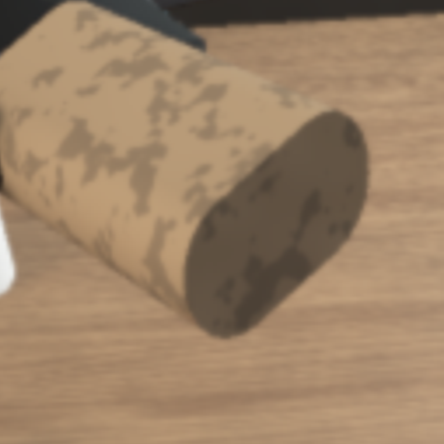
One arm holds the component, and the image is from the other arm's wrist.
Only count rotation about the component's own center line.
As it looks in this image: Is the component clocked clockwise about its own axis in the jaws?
No

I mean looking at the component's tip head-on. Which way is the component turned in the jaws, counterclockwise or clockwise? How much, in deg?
Counterclockwise, 19°

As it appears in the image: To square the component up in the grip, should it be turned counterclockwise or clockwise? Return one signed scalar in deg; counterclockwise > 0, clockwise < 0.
-19

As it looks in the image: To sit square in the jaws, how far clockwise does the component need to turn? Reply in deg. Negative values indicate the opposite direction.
19
